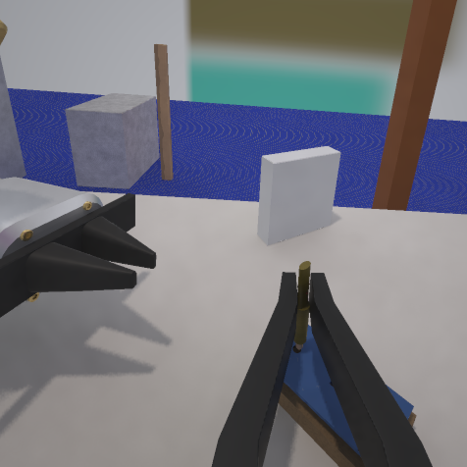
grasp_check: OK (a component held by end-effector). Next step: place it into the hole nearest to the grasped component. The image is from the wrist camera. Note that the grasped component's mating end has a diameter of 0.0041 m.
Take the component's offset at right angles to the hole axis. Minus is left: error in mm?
1.0 mm

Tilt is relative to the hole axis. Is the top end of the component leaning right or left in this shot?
Left.

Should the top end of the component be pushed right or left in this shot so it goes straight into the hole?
Right.

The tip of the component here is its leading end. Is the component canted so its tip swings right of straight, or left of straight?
Right

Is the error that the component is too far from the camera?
Yes

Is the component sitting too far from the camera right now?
Yes

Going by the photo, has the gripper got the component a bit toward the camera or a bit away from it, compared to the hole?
A bit away from the camera, 1.0 mm.
